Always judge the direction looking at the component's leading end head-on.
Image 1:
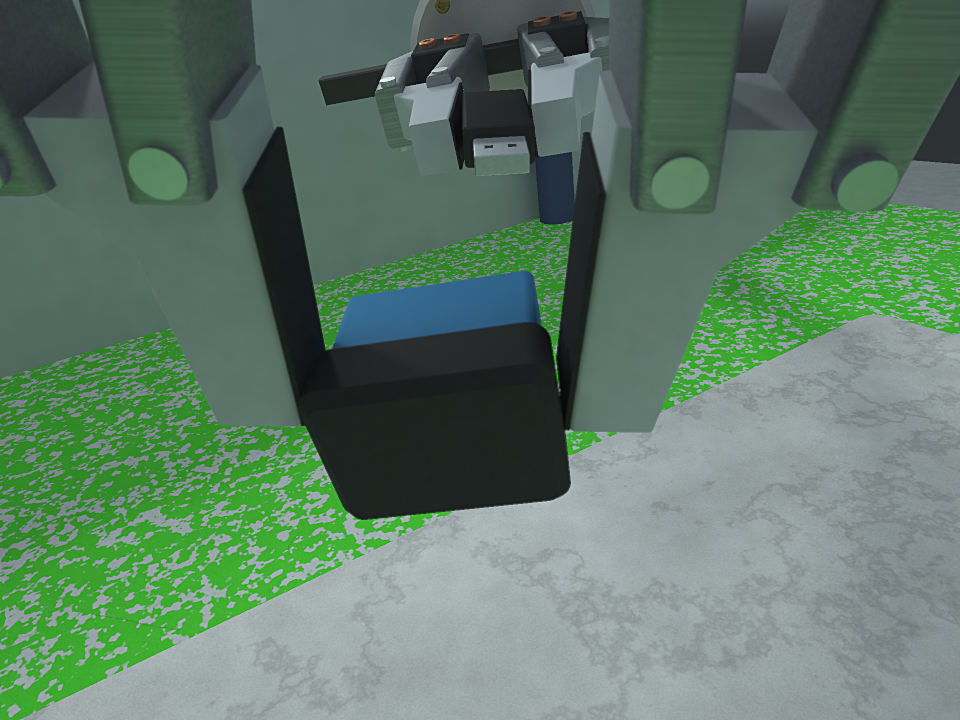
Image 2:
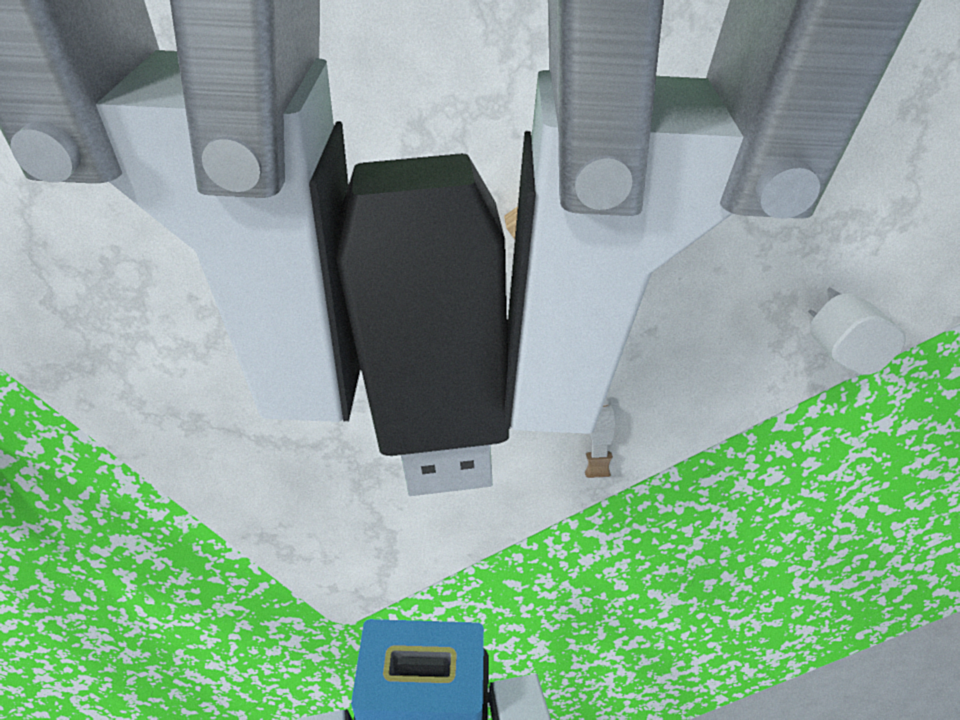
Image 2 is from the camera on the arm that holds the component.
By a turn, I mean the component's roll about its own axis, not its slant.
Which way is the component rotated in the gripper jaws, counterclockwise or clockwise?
clockwise

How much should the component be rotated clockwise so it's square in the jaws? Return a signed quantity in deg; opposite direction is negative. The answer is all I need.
-8
